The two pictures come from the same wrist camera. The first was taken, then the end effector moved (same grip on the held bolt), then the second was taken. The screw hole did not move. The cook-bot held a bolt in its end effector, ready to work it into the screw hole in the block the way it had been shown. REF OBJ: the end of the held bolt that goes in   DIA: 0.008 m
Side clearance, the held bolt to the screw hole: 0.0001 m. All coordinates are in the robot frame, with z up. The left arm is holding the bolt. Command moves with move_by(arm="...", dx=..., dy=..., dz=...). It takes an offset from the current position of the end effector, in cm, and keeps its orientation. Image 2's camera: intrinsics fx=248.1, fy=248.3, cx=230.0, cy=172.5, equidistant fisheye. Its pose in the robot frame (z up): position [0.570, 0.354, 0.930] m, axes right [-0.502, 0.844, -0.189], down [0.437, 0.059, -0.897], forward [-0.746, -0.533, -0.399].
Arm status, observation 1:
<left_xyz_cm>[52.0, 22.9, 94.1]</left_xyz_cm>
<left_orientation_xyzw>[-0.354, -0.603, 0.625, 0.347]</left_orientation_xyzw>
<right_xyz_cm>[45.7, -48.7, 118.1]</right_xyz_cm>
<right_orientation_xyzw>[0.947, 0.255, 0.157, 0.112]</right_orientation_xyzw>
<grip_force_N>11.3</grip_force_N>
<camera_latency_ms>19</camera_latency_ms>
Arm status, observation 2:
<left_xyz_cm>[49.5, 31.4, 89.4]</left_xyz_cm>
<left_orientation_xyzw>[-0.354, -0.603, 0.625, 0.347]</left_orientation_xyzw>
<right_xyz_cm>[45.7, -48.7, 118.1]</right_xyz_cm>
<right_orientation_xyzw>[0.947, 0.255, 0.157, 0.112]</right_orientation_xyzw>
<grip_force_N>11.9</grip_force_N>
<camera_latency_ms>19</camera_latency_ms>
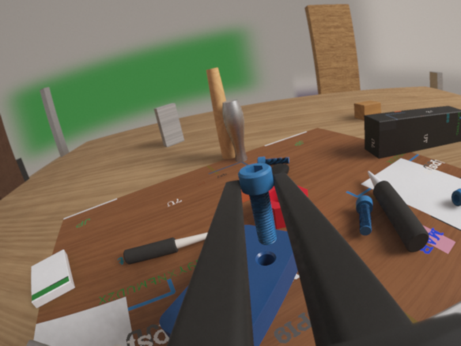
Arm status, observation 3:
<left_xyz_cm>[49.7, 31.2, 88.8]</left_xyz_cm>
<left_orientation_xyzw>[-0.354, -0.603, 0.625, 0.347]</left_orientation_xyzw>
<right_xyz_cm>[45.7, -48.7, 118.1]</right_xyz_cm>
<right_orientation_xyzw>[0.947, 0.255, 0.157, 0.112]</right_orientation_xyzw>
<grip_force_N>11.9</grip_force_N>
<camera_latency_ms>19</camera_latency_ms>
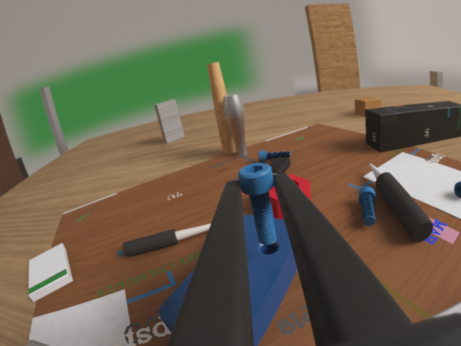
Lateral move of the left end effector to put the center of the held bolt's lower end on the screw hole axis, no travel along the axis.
move_by(arm="left", dx=-0.6, dy=-0.4, dz=0.0)
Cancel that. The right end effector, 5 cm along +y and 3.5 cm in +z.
move_by(arm="right", dx=0.0, dy=5.0, dz=3.5)
